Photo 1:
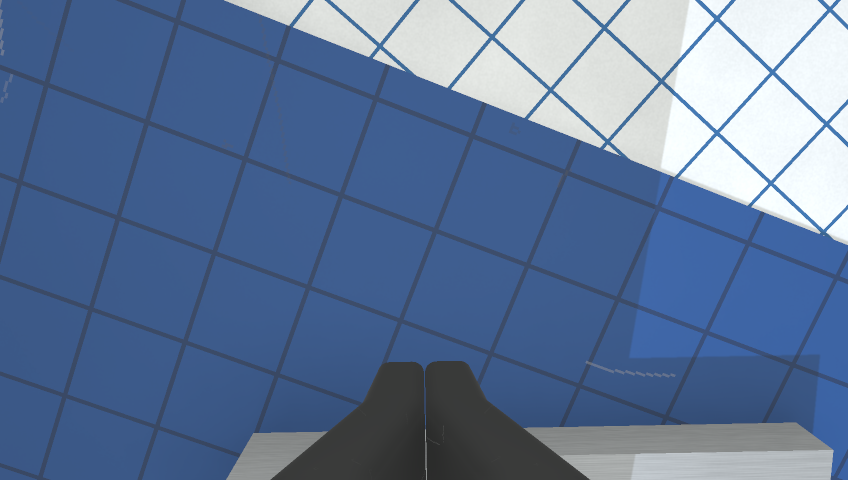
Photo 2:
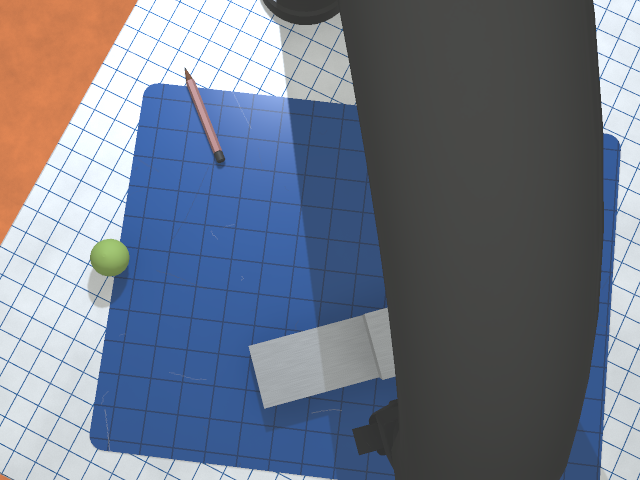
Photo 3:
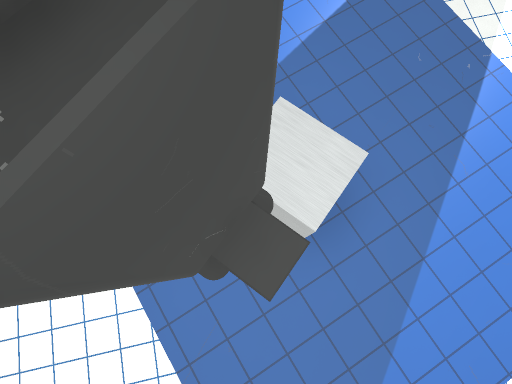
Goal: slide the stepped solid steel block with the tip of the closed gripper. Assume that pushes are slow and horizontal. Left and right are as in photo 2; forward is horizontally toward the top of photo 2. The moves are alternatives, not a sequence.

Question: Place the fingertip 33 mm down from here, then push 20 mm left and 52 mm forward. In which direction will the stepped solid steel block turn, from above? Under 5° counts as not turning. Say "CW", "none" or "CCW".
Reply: none

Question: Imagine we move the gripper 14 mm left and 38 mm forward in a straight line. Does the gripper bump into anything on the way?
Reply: Yes.

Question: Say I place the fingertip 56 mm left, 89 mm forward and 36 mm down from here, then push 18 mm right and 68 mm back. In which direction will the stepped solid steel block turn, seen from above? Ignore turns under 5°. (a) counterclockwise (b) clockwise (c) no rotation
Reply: a
